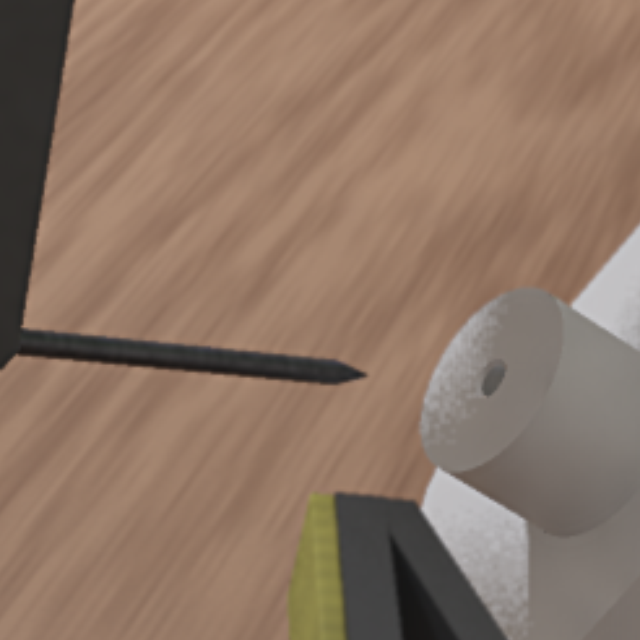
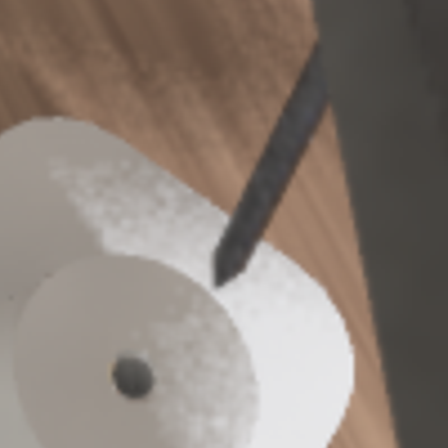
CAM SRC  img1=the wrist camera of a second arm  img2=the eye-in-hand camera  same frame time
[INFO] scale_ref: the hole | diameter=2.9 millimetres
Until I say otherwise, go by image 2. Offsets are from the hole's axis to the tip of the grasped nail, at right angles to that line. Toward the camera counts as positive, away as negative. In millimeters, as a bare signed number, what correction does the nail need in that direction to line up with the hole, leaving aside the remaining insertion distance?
3.9

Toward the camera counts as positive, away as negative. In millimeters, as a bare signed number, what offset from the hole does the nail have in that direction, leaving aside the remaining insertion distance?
-3.9

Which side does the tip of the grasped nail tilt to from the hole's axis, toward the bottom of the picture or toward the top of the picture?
Down

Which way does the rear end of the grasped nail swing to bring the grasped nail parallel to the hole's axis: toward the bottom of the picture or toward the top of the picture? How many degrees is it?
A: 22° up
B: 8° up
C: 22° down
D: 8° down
C
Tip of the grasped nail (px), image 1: (366, 375)
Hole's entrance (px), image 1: (490, 378)
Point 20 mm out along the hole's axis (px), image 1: (303, 262)
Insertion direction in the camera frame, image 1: [0.80, 0.50, 0.33]
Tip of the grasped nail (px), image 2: (216, 288)
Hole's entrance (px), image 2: (135, 376)
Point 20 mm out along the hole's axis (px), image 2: (259, 333)
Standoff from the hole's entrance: 9.5 mm
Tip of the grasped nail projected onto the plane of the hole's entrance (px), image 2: (161, 311)
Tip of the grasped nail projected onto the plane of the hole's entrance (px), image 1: (454, 428)

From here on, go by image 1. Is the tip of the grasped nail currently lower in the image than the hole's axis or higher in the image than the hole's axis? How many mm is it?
5.1 mm lower

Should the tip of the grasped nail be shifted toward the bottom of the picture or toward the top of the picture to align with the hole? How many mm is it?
5.1 mm up

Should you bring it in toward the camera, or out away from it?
In toward the camera

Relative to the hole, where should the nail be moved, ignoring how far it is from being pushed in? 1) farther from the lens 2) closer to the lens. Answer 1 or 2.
2
